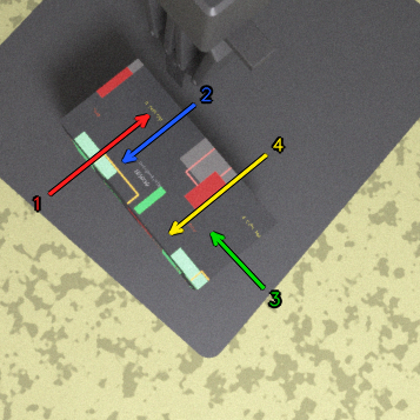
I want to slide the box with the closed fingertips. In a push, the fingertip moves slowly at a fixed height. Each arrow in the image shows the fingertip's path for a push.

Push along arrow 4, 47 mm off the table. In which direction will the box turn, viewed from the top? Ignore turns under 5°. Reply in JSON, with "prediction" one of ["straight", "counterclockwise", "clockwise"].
{"prediction": "clockwise"}
